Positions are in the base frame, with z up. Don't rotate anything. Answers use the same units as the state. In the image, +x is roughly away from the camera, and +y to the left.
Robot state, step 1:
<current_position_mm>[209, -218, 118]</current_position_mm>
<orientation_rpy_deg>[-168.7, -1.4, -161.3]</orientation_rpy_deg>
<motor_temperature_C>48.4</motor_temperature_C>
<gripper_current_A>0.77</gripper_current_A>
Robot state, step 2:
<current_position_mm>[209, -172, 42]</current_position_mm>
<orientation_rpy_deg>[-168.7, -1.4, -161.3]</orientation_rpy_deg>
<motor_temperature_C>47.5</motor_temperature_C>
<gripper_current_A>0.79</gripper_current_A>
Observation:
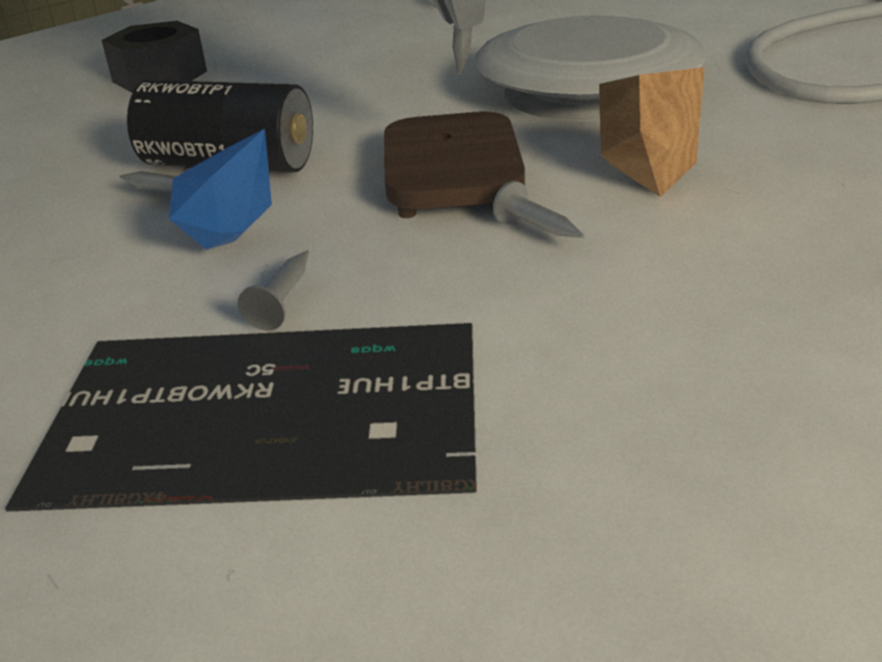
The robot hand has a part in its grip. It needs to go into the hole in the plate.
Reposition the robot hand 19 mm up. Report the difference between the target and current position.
[0, 0, 19]
